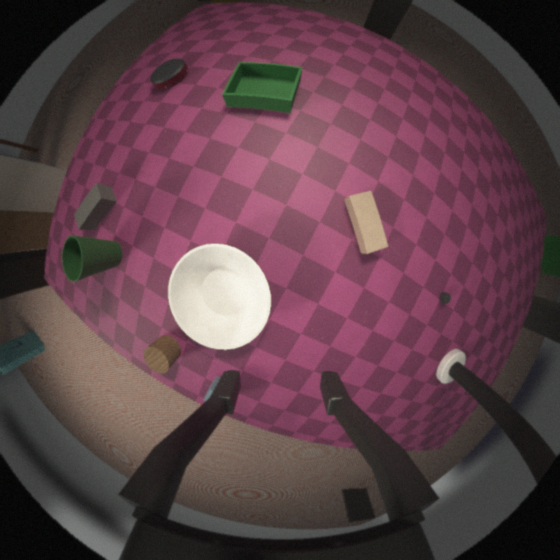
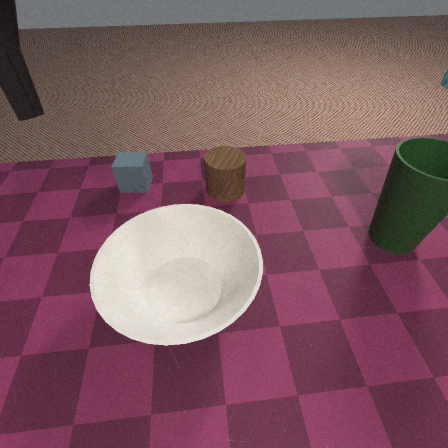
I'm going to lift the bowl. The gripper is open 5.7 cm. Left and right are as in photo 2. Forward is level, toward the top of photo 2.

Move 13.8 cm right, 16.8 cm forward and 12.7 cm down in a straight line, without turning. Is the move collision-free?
Yes.
